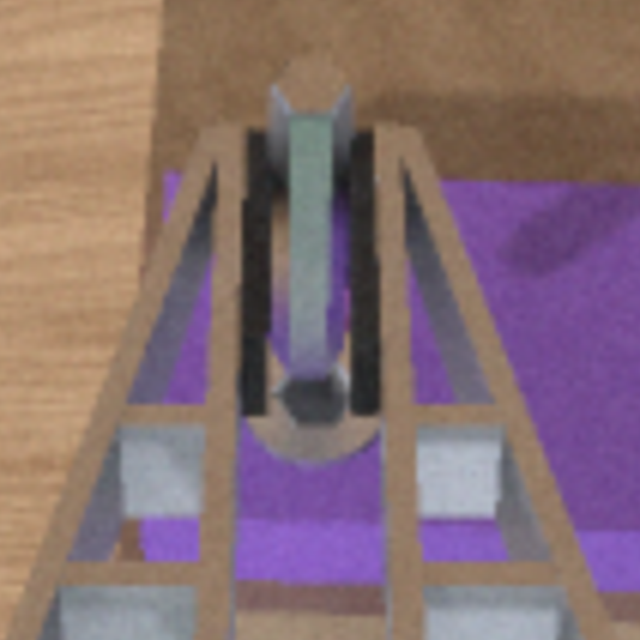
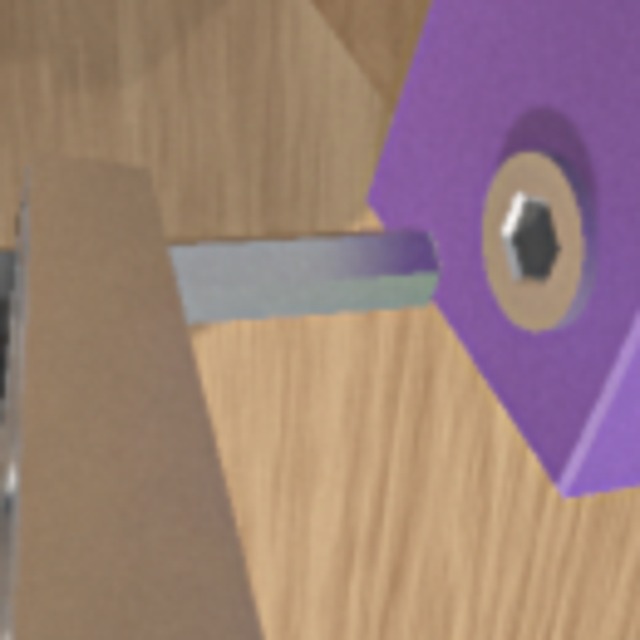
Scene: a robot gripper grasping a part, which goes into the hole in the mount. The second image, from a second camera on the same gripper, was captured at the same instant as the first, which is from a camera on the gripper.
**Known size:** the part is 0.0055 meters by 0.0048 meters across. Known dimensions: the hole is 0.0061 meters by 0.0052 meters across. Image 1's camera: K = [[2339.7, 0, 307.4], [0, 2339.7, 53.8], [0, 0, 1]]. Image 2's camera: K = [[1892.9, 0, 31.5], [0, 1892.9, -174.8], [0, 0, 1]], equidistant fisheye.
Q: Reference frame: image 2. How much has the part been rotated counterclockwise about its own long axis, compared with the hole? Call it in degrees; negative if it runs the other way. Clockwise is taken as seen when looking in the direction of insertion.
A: 2

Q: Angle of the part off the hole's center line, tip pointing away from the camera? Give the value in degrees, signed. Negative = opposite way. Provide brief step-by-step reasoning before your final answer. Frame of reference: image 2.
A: Tip at (422, 266)
20 mm back along its center line: (130, 283)
If it were straight, that would be at (131, 287)
The difference has a component of 0.3 px away from the camera
At about 6.28 px/mm, that's 0.3 / 6.28 = 0.0 mm
Its rear end leans asin(0.0 / 20) = 0° that way
Answer: 0

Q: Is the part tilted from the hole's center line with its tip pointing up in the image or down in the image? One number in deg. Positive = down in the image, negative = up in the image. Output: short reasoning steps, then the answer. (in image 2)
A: Tip at (422, 266)
20 mm back along its center line: (130, 283)
If it were straight, that would be at (131, 287)
The difference has a component of 3.6 px up in the image
At about 16.75 px/mm, that's 3.6 / 16.75 = 0.2 mm
Its rear end leans asin(0.2 / 20) = 1° that way, so its tip points down in the image
Answer: 1
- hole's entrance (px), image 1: (315, 392)
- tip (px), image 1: (307, 352)
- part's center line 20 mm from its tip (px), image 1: (309, 218)
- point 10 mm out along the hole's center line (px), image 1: (315, 334)
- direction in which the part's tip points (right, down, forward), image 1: [-0.01, 0.58, 0.82]
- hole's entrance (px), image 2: (530, 241)
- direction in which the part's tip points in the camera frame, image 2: [0.95, 0.04, 0.32]
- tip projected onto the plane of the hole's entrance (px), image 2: (533, 256)
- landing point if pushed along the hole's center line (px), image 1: (307, 401)

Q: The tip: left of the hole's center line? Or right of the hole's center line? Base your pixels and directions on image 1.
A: left
